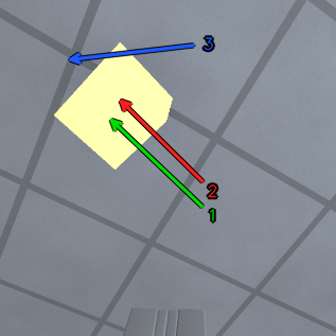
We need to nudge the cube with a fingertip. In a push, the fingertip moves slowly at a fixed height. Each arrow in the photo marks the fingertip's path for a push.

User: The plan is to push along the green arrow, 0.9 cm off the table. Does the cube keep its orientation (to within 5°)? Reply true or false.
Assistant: false
